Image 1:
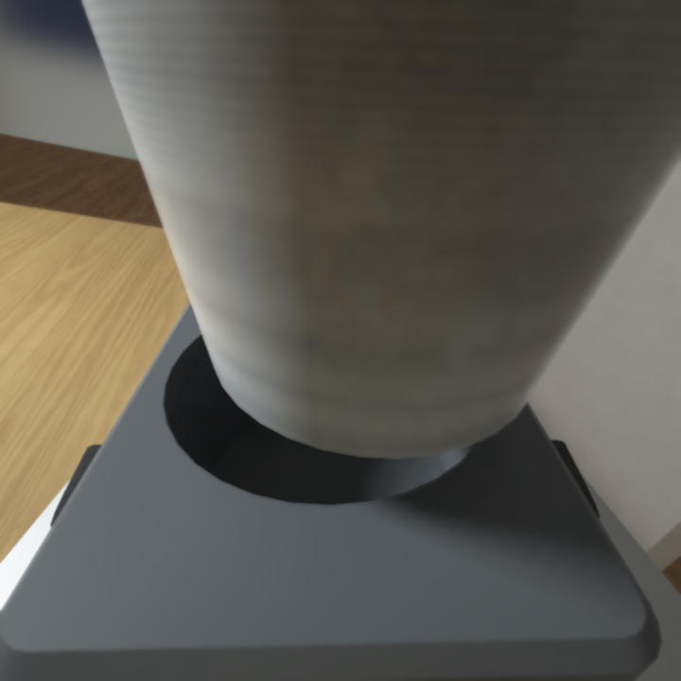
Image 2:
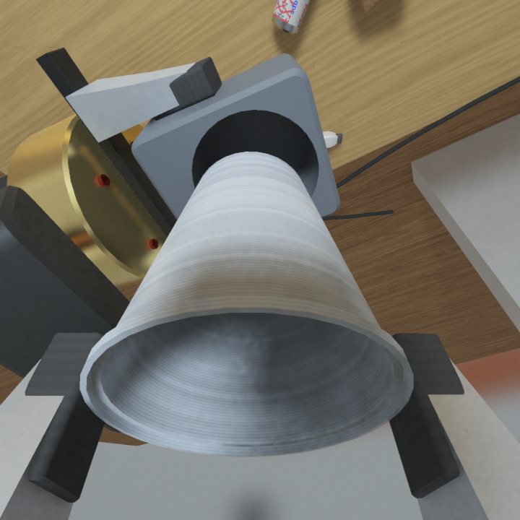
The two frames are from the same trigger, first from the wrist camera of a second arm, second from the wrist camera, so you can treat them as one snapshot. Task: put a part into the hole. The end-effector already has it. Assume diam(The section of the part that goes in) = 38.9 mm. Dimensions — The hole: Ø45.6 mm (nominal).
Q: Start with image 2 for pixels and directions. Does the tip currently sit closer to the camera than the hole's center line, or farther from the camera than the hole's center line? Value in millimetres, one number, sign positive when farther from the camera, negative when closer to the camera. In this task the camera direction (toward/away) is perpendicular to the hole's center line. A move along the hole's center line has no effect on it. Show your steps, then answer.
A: Image 2: tip at (251, 205), hole at (255, 177)
Image 1: tip at (371, 333), hole at (329, 366)
Let g be the gap along the axis, d the offset away from image 2's camera, and s the offset to the right in image 2
s ≈ -2.1 mm
In image 2 it looks 9.3 mm out along the axis: 0.43 g + 0.9 d + 0.02 s = 9.3
In image 1 it looks 4.2 mm out along the axis: 0.8 g - 0.21 d + 0.57 s = 4.2
Solving: g = 8.4 mm, d = 6.4 mm
Answer: 6.4
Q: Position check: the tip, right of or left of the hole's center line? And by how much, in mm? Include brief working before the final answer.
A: Tip at (251, 205), hole at (255, 177)
Gap along the axis ≈ 8.3 mm
Pushed straight in, it lands at (250, 193)
Its miss has a component of 5.6 px left
Scale that way ≈ 2.72 px/mm
Offset = 5.6 / 2.72 = 2.1 mm
Answer: 2.1 mm left
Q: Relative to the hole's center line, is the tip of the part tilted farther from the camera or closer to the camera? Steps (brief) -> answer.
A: If it were straight, the part would be seen about 30° from end-on
It's seen about 32° from end-on
Its back end leans 32 - 30 = 2° farther from the camera, so its tip points closer to the camera
Answer: Closer
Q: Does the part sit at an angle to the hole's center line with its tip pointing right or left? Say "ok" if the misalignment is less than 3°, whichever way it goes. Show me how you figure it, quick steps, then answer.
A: Tip at (251, 205)
50 mm back along its center line: (250, 320)
If it were straight, that would be at (254, 315)
The difference has a component of 5.2 px left
At about 4.3 px/mm, that's 5.2 / 4.3 = 1.2 mm
Its back end leans asin(1.2 / 50) = 1° that way, so its tip points right
Answer: ok
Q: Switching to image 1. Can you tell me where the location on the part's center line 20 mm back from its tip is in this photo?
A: (388, 165)
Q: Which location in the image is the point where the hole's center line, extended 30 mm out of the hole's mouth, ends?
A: (328, 139)
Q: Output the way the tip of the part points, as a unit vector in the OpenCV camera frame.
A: [-0.04, 0.82, 0.58]
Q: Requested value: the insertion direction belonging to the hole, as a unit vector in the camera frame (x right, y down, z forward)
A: [-0.01, 0.84, 0.55]
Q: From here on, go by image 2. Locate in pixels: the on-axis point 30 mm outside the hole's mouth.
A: (258, 223)
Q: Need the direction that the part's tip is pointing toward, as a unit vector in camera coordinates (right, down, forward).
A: [-0.01, -0.67, 0.74]
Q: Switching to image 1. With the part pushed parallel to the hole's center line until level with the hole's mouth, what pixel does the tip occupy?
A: (368, 384)
